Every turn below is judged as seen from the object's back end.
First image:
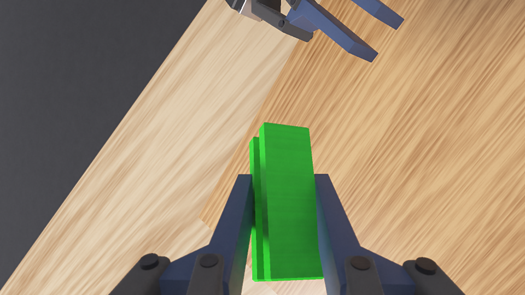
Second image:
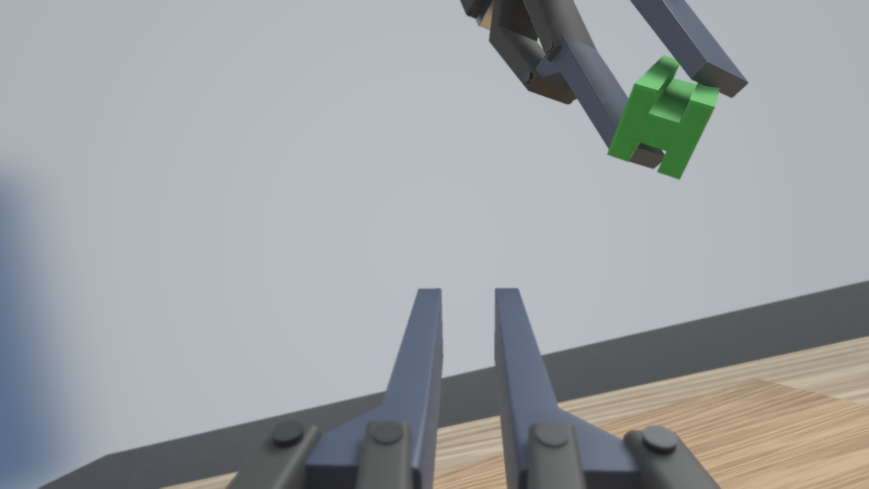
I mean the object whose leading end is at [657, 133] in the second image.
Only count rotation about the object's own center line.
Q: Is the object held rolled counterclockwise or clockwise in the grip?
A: Clockwise
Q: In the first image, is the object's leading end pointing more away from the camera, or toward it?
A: Away
